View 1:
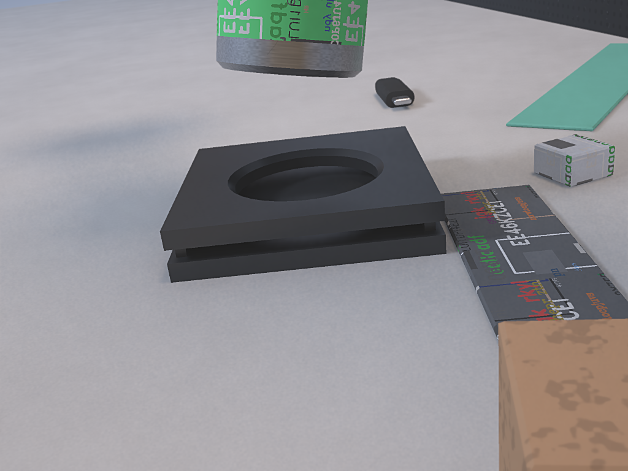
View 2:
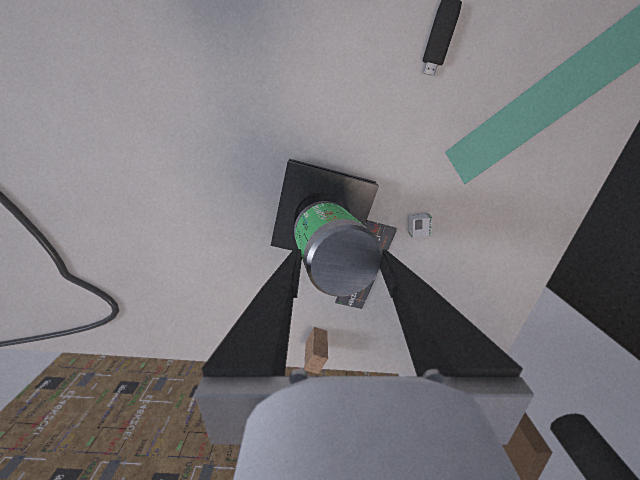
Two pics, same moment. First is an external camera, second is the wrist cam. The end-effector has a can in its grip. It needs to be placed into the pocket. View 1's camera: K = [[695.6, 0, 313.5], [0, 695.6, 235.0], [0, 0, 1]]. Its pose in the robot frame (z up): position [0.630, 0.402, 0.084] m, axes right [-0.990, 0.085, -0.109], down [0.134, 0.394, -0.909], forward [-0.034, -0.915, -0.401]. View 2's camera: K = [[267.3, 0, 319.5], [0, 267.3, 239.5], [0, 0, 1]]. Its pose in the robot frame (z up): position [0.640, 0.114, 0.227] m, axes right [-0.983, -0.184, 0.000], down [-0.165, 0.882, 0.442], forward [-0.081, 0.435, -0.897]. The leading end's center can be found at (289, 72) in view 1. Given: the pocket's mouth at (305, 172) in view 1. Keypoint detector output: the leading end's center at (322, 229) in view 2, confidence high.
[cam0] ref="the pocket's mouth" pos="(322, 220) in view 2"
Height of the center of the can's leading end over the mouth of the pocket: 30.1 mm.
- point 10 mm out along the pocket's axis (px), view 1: (301, 141)
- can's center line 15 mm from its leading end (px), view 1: (292, 19)
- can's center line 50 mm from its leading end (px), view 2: (341, 256)
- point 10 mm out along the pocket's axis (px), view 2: (322, 224)
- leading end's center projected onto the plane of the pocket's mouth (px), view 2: (322, 214)
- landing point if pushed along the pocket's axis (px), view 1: (300, 168)
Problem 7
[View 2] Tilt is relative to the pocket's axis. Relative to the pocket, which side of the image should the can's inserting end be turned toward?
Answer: Right
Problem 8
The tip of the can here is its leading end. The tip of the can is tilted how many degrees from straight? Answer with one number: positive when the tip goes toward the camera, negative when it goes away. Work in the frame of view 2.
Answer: -4.9°
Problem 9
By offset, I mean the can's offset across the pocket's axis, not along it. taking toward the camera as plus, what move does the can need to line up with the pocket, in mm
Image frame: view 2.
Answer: -5 mm
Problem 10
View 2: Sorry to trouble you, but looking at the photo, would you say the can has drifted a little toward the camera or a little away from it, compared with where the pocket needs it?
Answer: toward
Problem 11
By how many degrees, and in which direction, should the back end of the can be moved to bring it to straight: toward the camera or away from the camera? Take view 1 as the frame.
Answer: 7.7°, toward the camera
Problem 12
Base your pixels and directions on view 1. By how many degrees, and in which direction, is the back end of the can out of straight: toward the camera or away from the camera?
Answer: 7.7°, away from the camera
